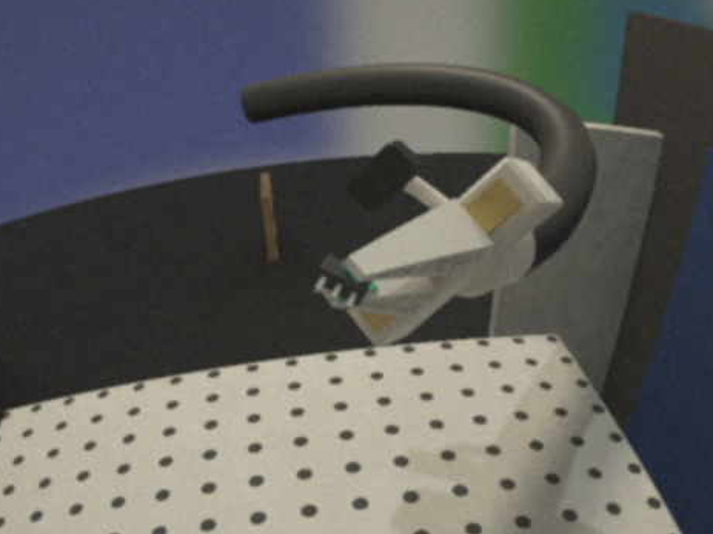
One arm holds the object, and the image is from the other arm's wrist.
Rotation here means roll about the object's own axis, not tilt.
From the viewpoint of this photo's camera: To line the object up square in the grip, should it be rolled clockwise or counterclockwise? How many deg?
11° clockwise
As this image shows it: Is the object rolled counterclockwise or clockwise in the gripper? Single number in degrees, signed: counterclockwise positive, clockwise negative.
+11
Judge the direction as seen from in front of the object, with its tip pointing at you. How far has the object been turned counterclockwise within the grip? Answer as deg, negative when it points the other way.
+11
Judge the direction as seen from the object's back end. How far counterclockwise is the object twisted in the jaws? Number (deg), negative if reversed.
-11
